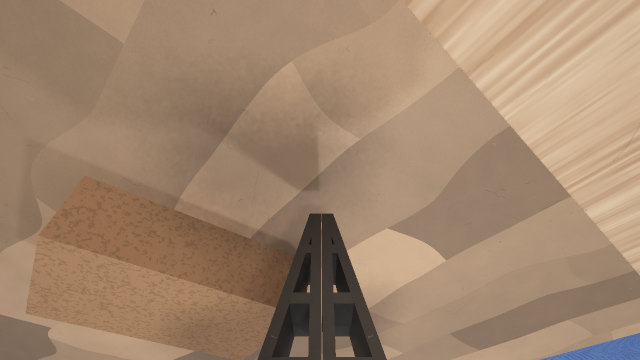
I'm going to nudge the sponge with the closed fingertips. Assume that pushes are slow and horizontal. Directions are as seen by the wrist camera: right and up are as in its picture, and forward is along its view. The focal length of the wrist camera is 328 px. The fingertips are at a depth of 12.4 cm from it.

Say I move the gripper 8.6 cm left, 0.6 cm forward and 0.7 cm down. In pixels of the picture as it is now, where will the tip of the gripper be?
[105, 244]

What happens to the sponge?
It slides, and turns counterclockwise by about 20° (seen from above).
